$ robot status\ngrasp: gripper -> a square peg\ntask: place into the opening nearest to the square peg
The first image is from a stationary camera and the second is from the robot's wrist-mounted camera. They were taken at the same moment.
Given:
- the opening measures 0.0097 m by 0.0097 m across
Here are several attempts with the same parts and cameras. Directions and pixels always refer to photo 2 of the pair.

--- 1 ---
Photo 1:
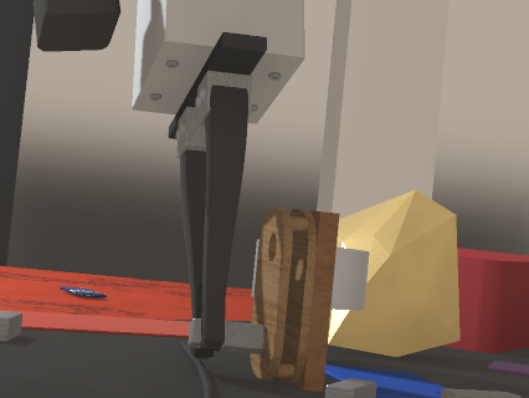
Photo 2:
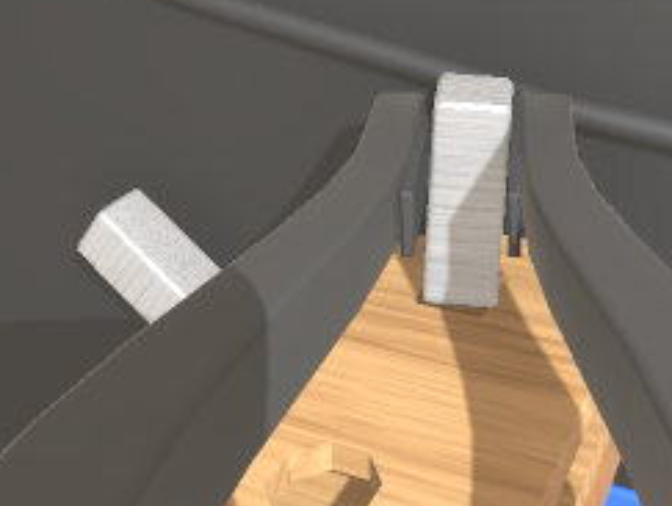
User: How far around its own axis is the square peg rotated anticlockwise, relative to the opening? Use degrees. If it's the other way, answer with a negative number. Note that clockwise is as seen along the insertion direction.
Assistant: 19
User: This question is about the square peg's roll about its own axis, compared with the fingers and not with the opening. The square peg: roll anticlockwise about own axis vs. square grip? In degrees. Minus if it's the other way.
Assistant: 0

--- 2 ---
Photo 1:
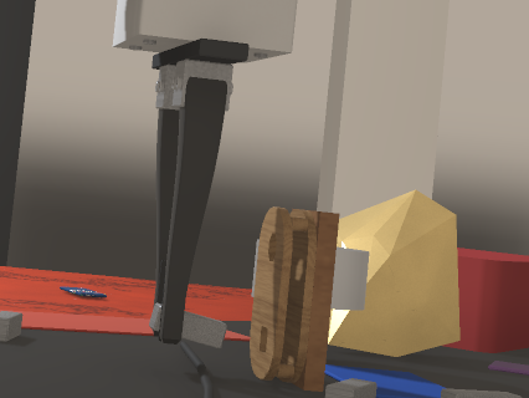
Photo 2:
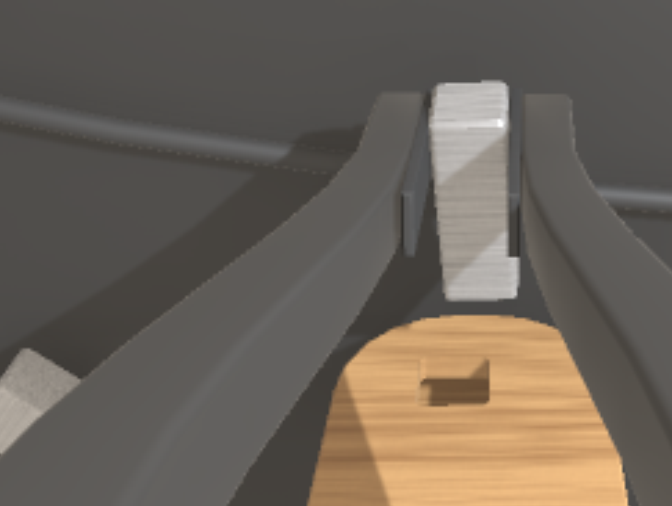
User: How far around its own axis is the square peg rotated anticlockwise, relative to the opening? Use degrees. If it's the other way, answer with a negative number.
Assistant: -2
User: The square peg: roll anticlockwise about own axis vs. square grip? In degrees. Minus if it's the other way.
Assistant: 0

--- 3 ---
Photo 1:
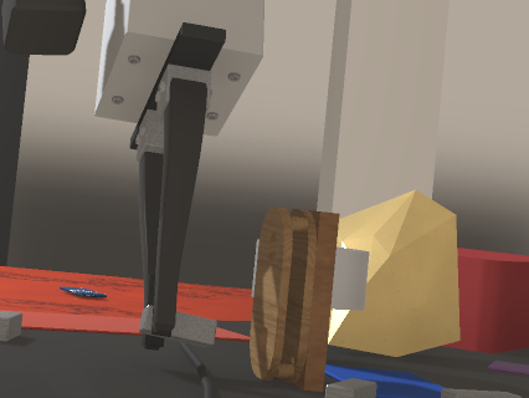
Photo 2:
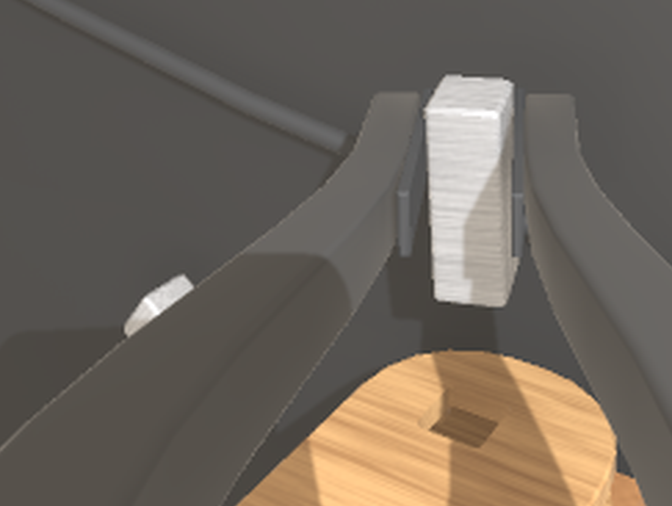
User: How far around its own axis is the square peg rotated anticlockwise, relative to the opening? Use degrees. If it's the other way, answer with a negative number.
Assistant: 16
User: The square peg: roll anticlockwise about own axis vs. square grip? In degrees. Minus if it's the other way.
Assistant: -10
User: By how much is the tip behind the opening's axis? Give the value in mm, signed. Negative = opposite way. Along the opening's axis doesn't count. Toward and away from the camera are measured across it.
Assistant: -0.8

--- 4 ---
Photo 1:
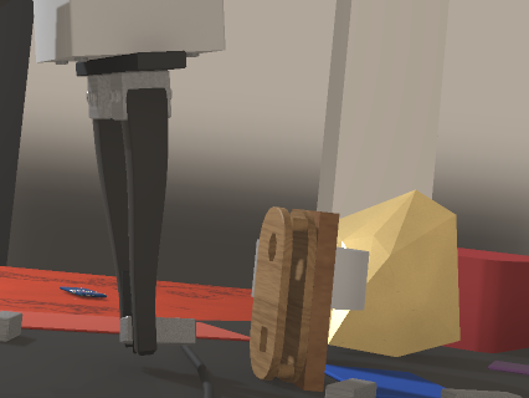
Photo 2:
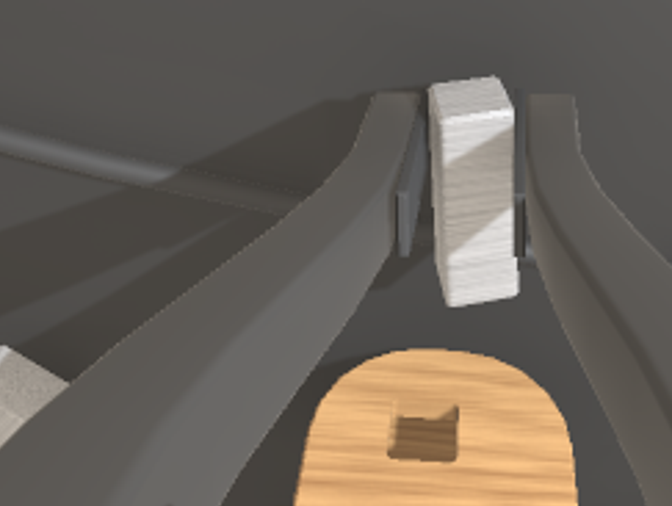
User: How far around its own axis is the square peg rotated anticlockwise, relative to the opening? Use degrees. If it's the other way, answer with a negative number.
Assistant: 12
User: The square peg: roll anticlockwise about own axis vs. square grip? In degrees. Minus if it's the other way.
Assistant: 14
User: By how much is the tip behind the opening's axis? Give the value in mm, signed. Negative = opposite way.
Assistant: 0.3

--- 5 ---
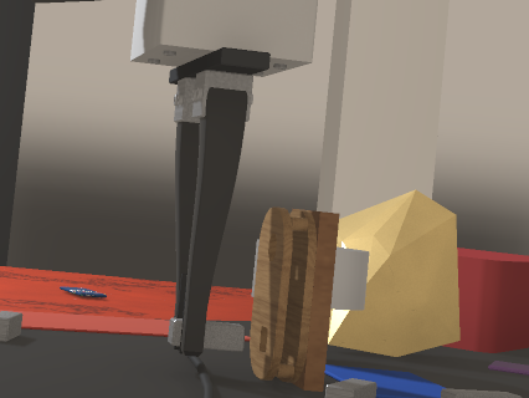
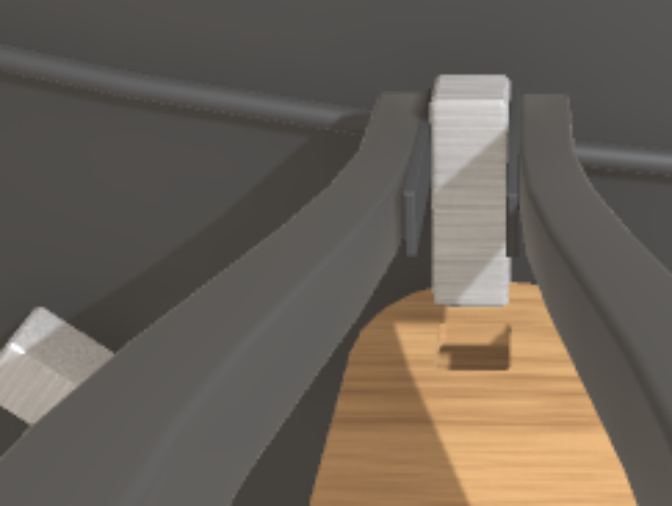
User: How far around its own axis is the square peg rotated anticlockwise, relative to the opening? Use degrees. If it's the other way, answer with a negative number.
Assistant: 0
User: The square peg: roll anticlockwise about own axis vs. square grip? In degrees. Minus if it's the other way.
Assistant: 0
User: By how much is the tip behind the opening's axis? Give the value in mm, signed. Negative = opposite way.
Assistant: 0.0
